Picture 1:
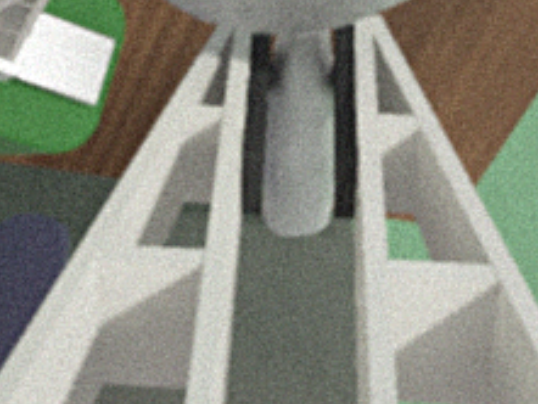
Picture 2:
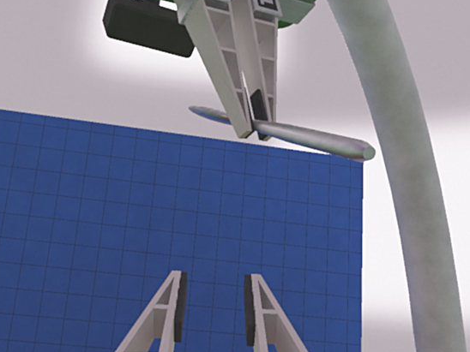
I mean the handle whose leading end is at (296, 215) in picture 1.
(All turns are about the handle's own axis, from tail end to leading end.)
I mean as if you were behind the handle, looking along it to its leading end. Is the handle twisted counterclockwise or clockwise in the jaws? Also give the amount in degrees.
counterclockwise, 9 degrees
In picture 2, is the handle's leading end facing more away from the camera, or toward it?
toward
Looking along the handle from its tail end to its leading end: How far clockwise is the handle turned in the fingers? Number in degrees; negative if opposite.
-9
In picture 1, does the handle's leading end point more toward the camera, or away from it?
away
